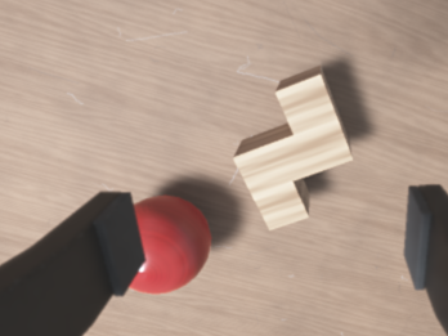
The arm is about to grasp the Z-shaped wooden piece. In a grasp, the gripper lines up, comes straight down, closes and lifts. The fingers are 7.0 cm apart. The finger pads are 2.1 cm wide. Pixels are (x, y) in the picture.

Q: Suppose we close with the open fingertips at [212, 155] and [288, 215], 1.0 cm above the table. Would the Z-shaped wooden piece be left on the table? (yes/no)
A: yes
